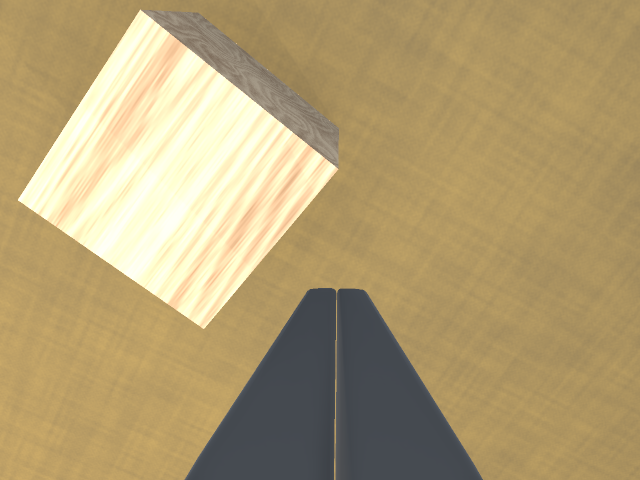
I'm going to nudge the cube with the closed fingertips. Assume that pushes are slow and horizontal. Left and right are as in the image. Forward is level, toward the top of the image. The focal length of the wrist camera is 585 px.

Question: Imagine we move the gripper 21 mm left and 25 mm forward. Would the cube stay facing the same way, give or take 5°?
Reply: No
